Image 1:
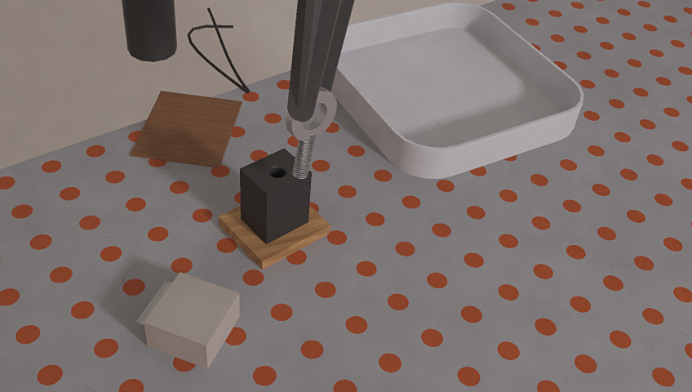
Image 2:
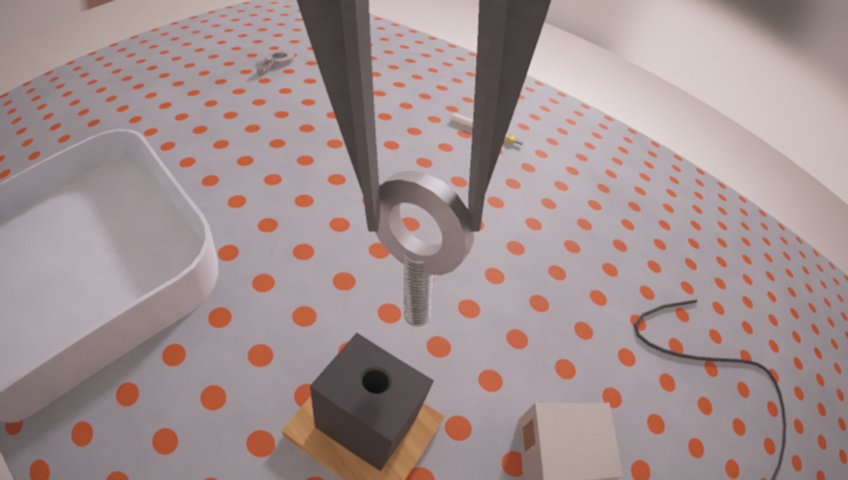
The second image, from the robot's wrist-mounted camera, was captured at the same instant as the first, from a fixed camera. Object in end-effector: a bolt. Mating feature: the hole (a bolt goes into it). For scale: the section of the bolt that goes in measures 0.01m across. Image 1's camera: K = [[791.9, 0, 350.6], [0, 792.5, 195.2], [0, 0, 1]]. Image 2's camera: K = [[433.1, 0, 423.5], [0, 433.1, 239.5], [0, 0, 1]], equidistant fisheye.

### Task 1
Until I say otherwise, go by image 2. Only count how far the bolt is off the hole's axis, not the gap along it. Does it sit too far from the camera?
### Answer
Yes.

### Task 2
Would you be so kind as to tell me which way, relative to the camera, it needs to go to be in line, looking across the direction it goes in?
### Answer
Toward the camera

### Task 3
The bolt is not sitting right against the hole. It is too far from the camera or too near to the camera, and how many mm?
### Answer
Too far from the camera, by 22.3 mm.

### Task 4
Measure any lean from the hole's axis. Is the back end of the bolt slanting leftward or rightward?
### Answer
It slants leftward.

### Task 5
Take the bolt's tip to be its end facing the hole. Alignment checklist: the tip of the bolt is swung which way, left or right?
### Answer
right

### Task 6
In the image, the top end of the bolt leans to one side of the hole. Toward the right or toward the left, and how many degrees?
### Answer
Toward the left, 9.0°

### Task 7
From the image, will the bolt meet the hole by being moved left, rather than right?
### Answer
Yes

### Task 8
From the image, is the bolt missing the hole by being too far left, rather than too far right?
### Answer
No

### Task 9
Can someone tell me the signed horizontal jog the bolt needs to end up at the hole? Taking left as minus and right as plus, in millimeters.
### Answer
-9.0 mm

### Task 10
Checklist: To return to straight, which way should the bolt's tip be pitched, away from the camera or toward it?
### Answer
The tip should be pitched 2.6° away from the camera.

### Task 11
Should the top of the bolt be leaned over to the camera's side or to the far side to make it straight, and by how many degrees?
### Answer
To the camera's side, 2.6 degrees.

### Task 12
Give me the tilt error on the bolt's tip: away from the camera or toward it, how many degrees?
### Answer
Toward the camera, 2.6°
